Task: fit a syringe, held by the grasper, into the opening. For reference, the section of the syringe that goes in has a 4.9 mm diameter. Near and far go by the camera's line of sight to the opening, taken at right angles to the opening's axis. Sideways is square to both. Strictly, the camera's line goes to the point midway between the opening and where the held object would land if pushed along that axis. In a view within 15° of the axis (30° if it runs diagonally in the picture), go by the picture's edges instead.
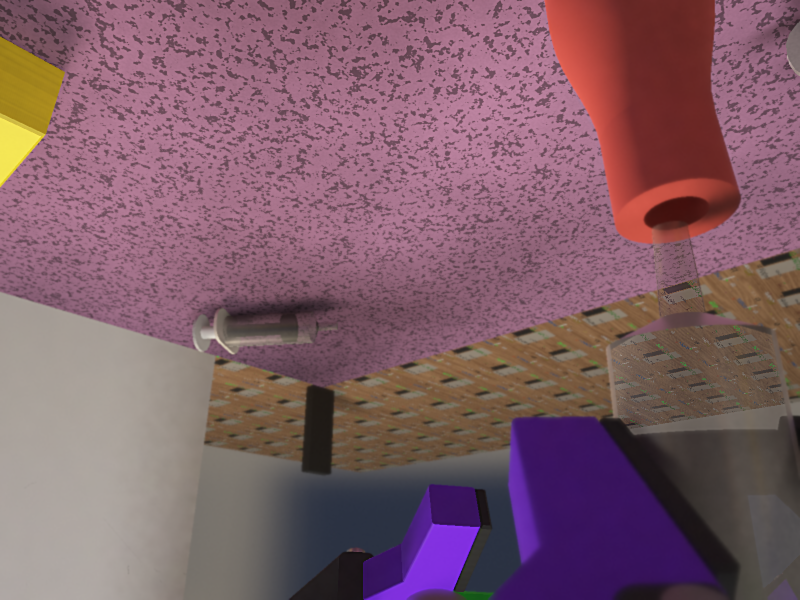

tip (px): (669, 227)
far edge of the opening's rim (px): (679, 228)
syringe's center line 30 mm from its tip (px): (709, 490)
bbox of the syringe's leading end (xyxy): [651, 221, 687, 233]
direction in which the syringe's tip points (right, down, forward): [-0.01, -0.96, 0.28]
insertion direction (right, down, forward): [-0.01, -0.90, 0.43]
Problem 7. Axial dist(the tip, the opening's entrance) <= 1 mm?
yes
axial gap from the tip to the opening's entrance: 0.4 mm
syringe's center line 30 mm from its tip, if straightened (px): (729, 487)
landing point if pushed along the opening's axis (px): (668, 224)
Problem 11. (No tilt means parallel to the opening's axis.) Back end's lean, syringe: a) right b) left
b
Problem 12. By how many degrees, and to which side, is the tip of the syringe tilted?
4° to the right
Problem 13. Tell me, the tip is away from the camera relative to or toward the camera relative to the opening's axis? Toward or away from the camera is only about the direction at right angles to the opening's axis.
away
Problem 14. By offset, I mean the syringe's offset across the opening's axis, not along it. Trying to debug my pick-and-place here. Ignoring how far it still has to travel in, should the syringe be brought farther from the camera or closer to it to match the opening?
Closer
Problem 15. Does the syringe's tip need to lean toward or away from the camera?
It needs to lean away from the camera.
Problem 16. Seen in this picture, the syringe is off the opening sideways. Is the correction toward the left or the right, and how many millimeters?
Toward the right, 1.0 mm
